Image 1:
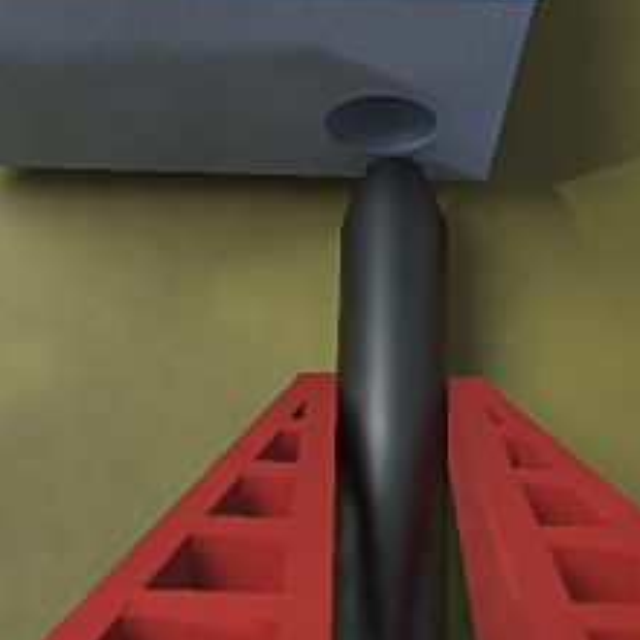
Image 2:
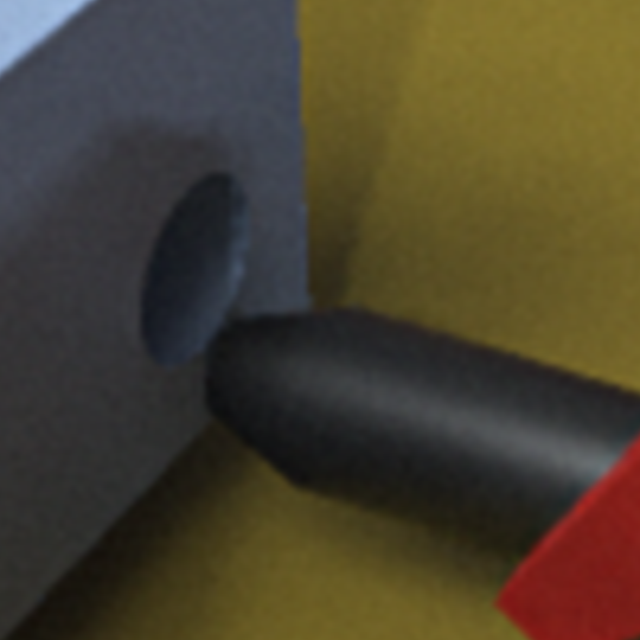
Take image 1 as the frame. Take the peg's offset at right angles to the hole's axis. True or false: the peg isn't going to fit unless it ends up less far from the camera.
True
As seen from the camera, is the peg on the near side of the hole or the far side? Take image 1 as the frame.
far
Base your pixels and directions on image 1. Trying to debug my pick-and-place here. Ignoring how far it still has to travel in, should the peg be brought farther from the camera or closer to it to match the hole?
Closer
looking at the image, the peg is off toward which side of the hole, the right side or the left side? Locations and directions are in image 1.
the right side
